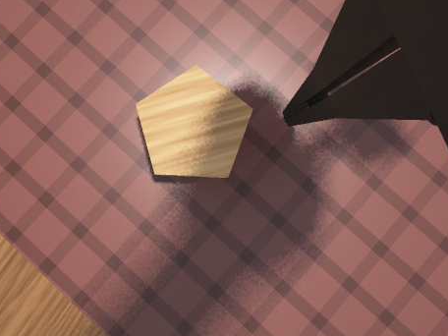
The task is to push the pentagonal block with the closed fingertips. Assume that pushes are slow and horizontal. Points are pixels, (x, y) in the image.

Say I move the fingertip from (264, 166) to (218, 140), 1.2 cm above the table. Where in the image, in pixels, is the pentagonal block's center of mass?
(193, 128)

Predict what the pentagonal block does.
It slides along with almost no turn.
